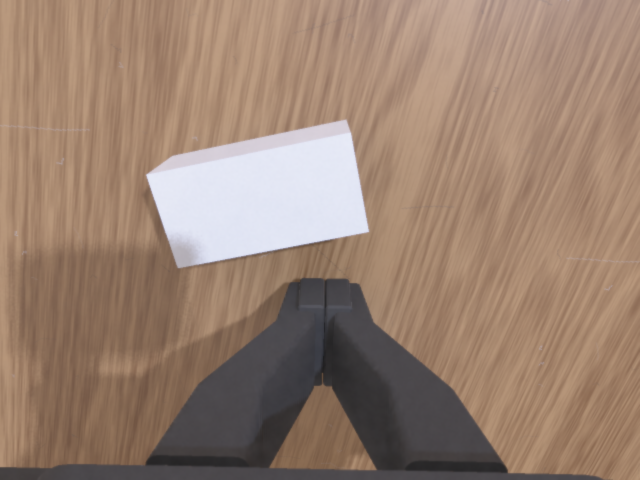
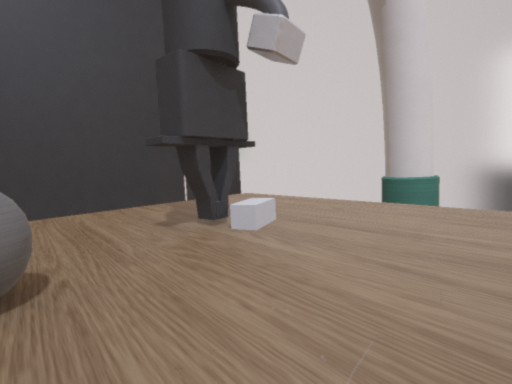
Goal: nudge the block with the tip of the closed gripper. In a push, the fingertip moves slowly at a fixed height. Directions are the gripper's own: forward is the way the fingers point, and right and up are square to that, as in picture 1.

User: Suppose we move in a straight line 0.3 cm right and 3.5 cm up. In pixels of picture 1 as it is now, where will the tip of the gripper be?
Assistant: (337, 193)

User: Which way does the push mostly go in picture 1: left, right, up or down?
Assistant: up

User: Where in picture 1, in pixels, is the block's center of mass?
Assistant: (264, 191)

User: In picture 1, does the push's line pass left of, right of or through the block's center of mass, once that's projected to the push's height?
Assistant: Right of it

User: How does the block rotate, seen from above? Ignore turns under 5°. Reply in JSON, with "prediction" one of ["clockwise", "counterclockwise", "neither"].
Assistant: {"prediction": "counterclockwise"}
